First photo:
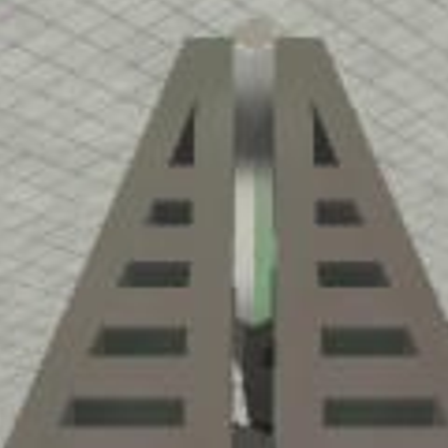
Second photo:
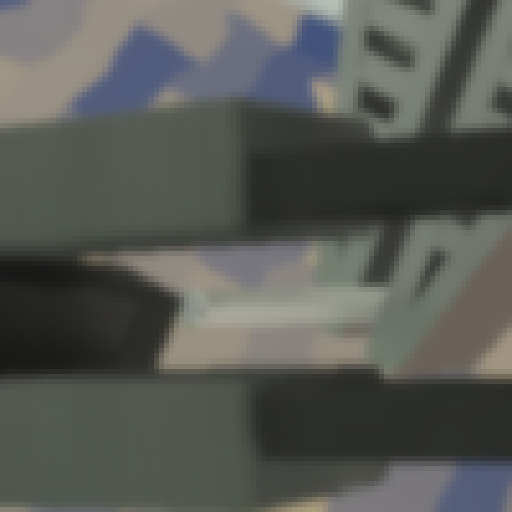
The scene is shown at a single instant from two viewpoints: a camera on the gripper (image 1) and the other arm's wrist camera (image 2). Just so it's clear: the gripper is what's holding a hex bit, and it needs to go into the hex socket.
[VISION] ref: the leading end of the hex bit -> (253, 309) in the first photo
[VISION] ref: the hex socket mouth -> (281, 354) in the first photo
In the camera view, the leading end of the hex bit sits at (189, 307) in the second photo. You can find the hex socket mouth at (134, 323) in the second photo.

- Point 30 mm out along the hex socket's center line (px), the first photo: (248, 153)
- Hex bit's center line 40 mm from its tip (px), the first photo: (253, 50)
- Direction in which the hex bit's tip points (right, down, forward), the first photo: [0.00, 0.70, 0.71]
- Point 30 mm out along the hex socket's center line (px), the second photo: (326, 337)
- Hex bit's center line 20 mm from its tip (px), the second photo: (340, 305)
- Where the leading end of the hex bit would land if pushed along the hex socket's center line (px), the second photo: (125, 301)
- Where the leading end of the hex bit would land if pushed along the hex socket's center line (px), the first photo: (263, 365)
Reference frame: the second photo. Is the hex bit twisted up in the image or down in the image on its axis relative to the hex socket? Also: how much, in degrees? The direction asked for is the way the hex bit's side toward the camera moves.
Down, 2°
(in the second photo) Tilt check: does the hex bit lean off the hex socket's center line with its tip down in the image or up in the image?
Down
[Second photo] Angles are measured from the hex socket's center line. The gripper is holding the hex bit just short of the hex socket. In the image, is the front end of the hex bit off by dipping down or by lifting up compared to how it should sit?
down
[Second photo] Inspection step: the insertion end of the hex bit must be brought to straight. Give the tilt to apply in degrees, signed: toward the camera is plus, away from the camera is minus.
8°
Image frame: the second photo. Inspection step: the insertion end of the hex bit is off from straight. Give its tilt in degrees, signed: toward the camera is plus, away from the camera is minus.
-8°
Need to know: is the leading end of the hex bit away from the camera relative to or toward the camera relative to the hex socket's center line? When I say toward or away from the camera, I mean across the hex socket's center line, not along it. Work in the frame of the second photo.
Away
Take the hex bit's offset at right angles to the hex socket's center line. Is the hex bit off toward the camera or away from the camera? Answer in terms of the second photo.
away from the camera
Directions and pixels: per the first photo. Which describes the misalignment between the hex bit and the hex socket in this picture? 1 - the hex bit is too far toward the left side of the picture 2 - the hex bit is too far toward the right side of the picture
1
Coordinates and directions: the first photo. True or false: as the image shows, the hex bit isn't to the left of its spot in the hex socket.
False
